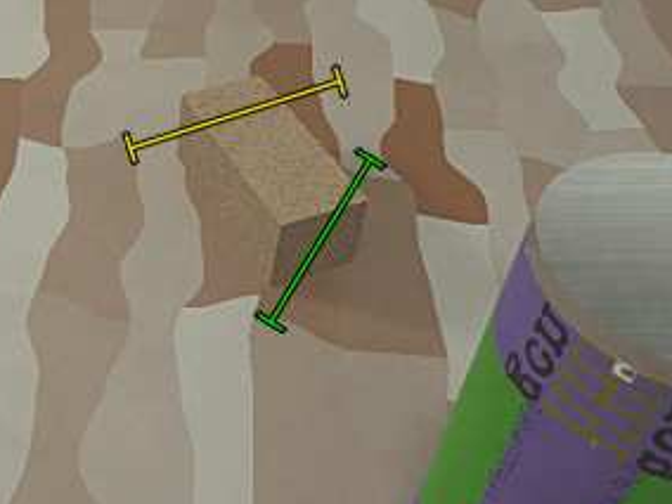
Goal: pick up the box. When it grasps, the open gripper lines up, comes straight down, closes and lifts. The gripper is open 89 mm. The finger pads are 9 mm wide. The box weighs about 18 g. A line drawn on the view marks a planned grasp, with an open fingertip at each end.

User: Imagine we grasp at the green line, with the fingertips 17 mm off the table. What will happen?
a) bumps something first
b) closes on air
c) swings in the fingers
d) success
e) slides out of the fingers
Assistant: e
